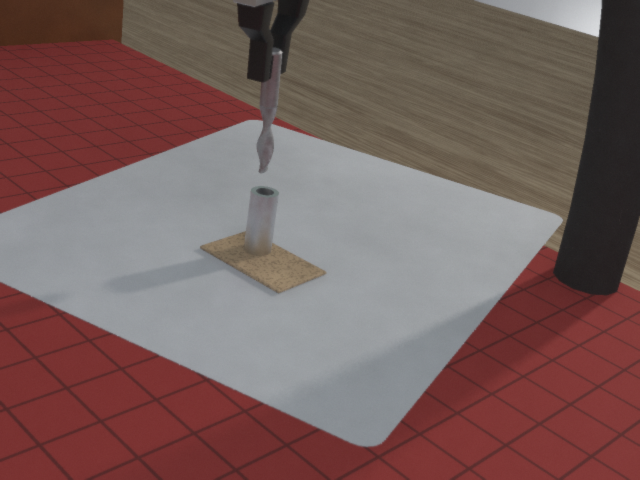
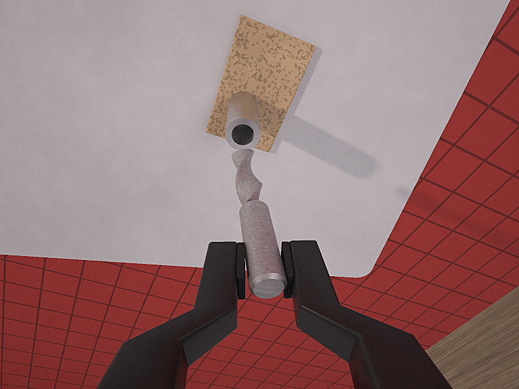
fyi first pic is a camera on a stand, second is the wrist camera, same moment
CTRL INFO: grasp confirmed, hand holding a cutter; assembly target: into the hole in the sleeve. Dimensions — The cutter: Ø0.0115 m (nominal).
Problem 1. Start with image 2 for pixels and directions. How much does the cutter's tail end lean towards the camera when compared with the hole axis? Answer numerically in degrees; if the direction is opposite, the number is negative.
0
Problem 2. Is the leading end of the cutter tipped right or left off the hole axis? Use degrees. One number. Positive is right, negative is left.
-5
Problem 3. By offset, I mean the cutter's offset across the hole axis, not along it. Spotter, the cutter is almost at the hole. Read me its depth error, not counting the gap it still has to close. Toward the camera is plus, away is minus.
-3.2 mm
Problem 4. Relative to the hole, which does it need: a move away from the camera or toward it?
toward
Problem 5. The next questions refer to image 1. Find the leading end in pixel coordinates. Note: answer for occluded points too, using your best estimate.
(263, 169)
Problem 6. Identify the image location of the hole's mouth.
(265, 191)
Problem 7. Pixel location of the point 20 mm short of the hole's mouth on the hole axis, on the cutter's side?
(268, 163)
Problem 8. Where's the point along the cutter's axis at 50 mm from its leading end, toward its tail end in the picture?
(269, 98)
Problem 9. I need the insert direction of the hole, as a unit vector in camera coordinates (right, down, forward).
[-0.15, 0.90, 0.42]
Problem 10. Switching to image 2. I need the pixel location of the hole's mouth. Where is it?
(242, 134)
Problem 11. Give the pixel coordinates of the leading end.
(242, 153)
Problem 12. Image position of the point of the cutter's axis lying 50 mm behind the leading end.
(255, 218)
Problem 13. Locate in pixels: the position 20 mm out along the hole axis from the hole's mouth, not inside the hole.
(242, 152)
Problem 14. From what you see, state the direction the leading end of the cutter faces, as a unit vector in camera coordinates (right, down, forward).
[-0.13, -0.58, 0.80]
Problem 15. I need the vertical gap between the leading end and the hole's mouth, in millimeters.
14.7 mm
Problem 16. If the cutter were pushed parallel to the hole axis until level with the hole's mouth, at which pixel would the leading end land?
(243, 140)
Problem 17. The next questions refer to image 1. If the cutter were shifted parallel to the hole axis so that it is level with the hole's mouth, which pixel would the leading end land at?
(260, 190)
